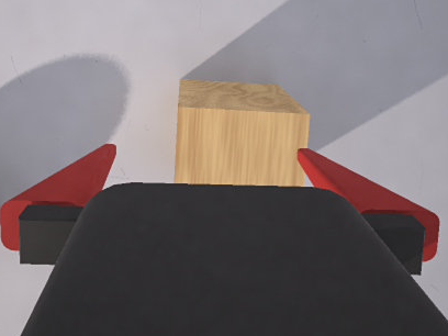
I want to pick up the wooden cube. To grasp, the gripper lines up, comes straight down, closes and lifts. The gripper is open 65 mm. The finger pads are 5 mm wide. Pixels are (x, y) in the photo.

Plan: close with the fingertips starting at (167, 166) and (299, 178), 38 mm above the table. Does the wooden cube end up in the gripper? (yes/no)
yes
